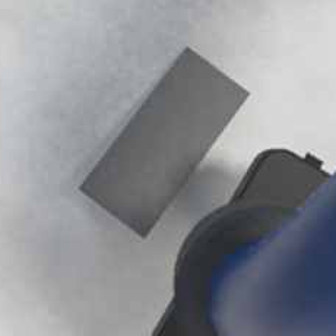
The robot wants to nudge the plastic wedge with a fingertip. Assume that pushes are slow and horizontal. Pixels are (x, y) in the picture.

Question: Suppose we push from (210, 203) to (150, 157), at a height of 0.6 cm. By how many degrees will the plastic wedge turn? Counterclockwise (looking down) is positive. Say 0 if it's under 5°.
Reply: 0
